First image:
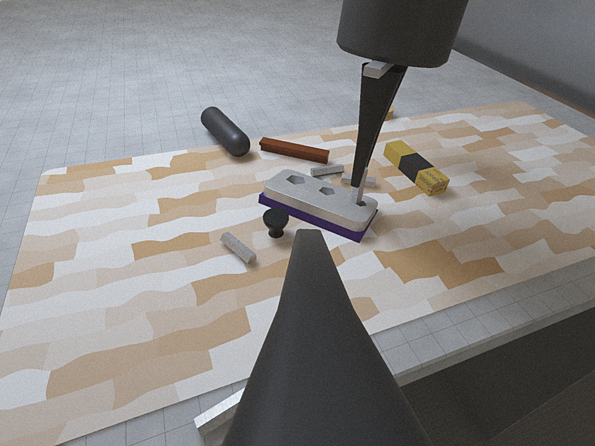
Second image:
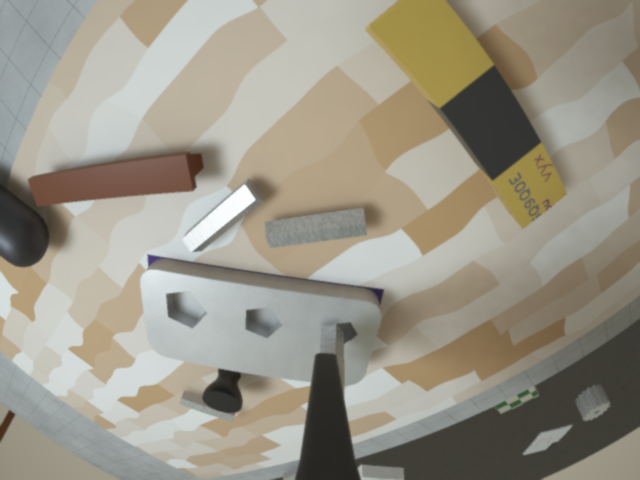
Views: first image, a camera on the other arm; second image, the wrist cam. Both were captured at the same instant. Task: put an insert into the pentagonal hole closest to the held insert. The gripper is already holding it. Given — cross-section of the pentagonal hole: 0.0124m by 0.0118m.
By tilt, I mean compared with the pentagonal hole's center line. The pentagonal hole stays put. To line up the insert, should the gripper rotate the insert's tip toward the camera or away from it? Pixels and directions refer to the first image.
Rotate the tip 8° toward the camera.

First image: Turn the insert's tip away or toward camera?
toward

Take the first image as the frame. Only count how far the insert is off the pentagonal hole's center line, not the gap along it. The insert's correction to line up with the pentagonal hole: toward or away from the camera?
Toward

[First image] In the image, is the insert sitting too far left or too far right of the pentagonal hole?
Left

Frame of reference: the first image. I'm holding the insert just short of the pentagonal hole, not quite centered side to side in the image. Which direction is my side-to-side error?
Leftward.

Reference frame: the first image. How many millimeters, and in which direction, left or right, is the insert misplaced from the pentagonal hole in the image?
5.2 mm, left

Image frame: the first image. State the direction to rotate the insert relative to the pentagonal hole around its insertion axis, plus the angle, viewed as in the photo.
clockwise, 6°

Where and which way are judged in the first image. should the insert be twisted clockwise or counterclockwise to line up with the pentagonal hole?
clockwise

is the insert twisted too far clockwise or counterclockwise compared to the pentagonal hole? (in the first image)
counterclockwise
